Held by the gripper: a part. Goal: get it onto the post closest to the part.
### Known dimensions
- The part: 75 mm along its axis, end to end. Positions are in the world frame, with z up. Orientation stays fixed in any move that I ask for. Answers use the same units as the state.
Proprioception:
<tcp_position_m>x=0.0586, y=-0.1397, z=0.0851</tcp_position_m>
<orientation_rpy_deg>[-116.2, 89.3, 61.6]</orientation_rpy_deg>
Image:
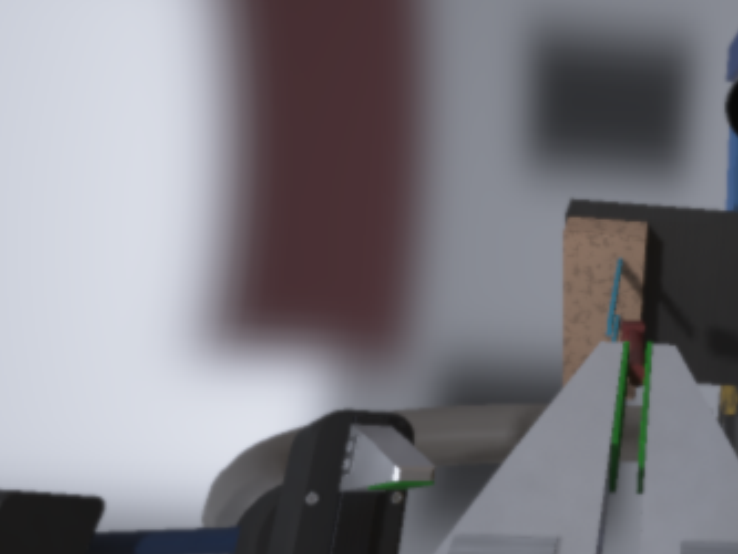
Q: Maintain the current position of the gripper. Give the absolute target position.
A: x=0.0586, y=-0.1397, z=0.0851
